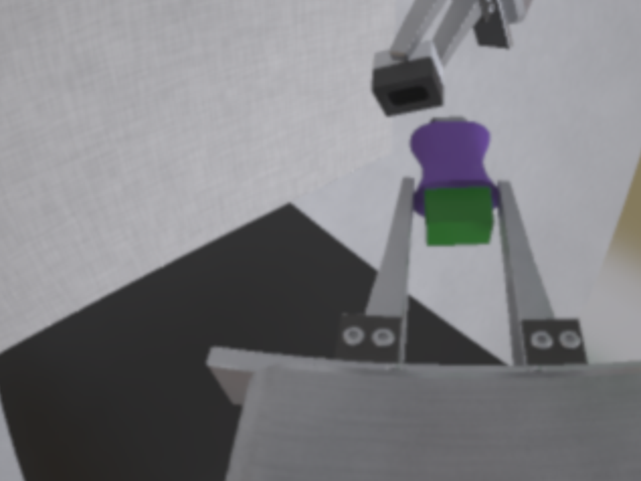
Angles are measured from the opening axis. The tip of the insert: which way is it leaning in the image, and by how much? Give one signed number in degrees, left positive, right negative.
3°
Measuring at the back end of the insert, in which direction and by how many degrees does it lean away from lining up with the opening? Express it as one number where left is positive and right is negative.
-3°
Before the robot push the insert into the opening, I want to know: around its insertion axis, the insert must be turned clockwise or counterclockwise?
Counterclockwise
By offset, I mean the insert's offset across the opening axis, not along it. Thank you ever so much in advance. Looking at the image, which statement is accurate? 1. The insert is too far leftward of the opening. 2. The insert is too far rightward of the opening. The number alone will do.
2
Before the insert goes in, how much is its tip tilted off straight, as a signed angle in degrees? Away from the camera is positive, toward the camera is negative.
+6°
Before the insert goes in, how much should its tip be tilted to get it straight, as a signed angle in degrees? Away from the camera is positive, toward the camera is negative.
-6°
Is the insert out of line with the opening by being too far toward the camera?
No
